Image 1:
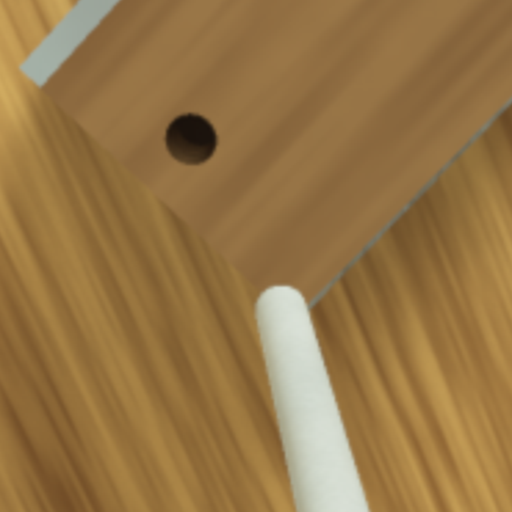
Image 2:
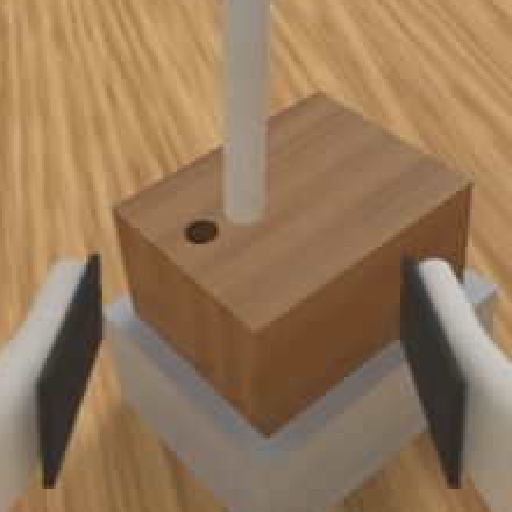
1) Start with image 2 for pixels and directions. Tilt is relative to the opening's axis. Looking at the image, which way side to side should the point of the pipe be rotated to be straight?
Right
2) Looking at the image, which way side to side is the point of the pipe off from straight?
Left
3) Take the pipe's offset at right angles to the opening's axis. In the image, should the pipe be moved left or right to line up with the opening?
Left
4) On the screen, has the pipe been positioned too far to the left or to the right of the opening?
It has been positioned too far to the right.
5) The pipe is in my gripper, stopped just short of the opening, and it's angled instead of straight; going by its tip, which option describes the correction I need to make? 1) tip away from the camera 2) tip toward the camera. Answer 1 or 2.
2
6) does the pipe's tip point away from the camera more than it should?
yes
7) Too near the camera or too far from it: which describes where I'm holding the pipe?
Too near the camera.
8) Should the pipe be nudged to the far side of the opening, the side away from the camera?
Yes
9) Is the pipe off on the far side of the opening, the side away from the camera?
No
